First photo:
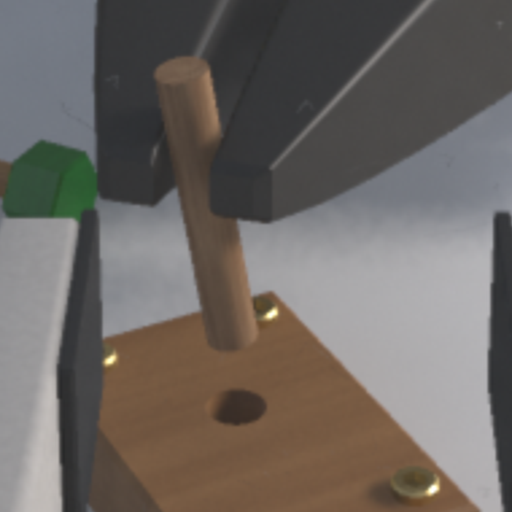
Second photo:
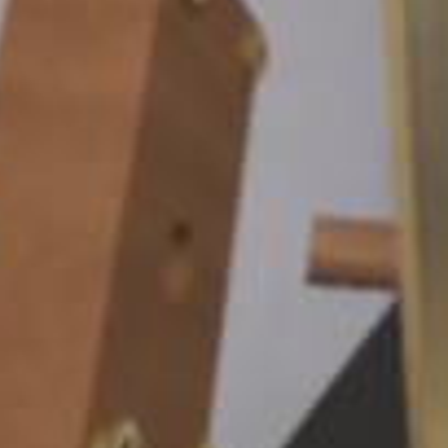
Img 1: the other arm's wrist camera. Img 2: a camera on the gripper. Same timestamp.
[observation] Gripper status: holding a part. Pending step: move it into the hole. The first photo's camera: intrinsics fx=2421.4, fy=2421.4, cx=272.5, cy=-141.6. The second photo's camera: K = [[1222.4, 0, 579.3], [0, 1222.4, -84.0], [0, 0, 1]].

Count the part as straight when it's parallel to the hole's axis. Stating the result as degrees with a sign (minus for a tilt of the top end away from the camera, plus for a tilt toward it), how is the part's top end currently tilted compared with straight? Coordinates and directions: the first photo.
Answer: +2°

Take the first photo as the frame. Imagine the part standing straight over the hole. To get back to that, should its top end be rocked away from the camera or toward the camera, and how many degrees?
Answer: Away from the camera, 2 degrees.

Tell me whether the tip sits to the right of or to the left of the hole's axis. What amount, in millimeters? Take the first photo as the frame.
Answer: 0 mm

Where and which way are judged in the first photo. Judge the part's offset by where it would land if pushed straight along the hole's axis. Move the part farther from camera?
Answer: Yes
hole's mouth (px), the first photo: (236, 407)
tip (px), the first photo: (232, 336)
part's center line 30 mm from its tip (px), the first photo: (190, 118)
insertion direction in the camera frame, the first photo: [0.00, 0.92, 0.38]
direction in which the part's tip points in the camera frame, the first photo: [0.15, 0.90, 0.41]
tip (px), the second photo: (311, 250)
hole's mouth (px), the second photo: (179, 264)
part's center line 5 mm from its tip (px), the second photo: (367, 254)
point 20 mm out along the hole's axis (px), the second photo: (403, 265)
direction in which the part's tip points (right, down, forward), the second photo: [-0.99, -0.11, -0.11]
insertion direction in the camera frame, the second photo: [-1.00, 0.00, 0.01]
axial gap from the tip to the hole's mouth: 11 mm
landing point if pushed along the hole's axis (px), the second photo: (185, 249)
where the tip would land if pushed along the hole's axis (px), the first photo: (232, 416)

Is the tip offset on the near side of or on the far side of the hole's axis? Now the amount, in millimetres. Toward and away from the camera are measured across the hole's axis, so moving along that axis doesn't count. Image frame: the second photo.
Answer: far side, 2 mm

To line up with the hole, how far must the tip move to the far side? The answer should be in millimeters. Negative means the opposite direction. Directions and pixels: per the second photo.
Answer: -2
